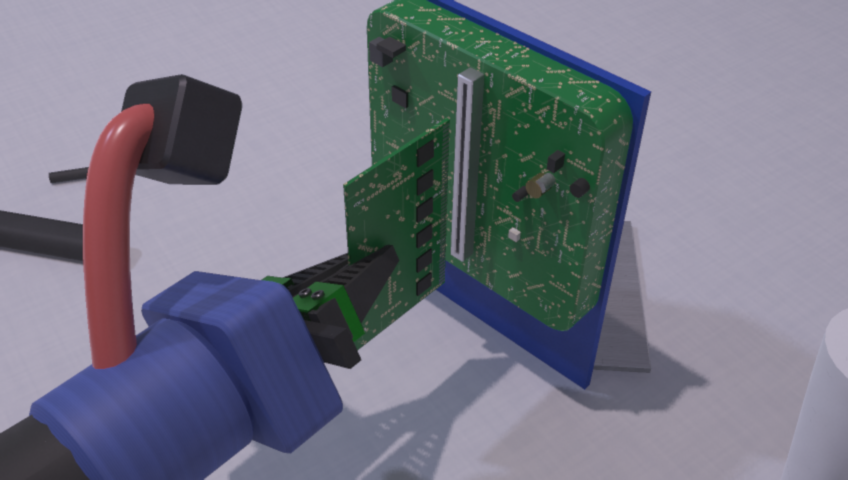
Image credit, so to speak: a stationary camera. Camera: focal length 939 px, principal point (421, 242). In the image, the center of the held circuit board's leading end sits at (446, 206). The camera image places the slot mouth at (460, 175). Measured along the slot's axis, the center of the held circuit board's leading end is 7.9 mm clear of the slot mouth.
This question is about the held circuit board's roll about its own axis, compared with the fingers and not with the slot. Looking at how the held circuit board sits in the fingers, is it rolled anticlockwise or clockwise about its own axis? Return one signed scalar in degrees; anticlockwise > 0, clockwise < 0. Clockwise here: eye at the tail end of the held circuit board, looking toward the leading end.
-30

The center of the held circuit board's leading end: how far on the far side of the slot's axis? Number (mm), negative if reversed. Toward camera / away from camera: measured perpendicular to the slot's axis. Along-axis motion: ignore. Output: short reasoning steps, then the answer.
Leading end at (446, 206), slot at (460, 175)
Gap along the axis ≈ 7.9 mm
Pushed straight in, it lands at (458, 197)
Its miss has a component of 13.4 px further from the camera
Scale that way ≈ 1.45 px/mm
Offset = 13.4 / 1.45 = 9.2 mm
Answer: 9.2

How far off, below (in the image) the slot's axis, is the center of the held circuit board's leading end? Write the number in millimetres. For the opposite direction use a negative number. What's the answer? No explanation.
6.7
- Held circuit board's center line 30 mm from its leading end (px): (394, 242)
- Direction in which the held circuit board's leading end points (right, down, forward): [0.68, -0.50, 0.54]
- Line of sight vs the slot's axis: 53°
